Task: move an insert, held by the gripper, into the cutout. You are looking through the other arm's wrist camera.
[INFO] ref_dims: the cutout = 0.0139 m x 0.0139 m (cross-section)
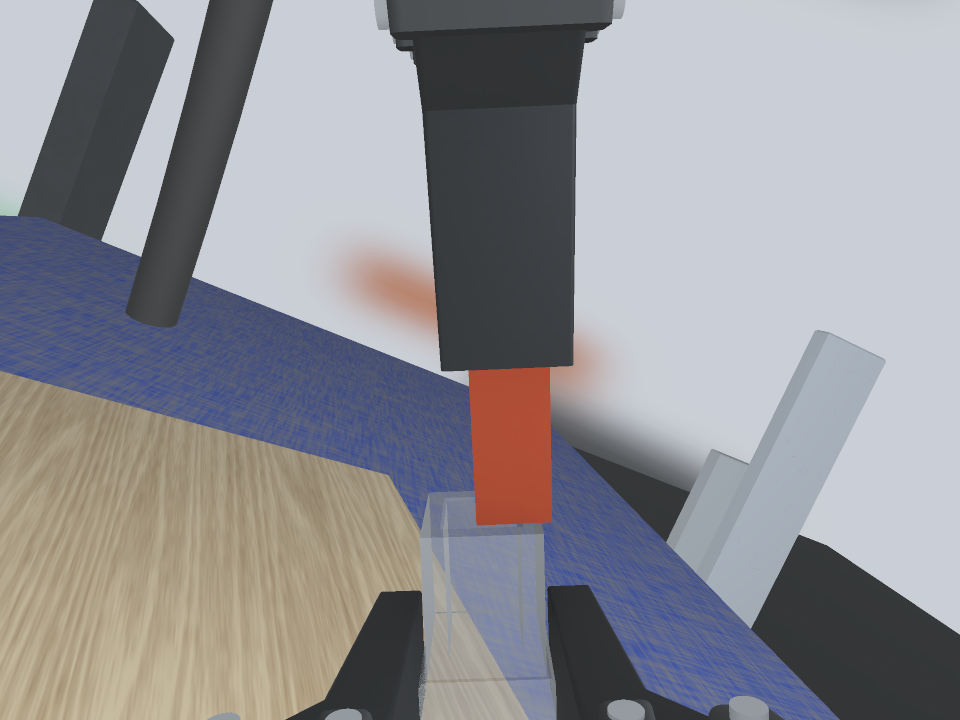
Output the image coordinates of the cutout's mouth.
(481, 511)

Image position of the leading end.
(512, 505)

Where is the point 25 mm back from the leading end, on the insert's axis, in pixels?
(508, 380)

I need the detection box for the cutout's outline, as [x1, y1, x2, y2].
[442, 496, 520, 528]

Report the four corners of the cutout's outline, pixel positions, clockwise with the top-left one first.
(446, 498), (516, 496), (520, 525), (442, 528)

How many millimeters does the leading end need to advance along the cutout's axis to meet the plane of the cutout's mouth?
0.9 mm

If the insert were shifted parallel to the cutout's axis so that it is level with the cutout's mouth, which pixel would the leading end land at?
(512, 509)

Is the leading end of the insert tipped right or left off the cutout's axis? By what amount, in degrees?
0°

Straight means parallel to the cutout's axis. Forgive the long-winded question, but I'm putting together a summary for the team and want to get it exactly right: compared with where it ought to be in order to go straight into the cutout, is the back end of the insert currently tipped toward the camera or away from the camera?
Toward

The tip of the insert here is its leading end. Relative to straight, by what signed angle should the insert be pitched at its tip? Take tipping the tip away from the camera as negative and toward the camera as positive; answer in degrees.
+7°

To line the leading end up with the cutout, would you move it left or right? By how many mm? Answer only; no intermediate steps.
Left, 5.9 mm
